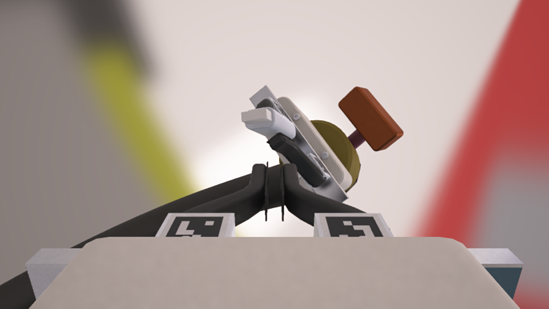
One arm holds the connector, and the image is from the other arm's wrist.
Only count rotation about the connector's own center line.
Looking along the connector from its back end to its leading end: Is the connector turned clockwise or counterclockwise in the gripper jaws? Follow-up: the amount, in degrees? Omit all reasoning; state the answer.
32° counterclockwise

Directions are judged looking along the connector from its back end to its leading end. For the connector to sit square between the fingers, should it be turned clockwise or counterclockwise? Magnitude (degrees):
32° clockwise
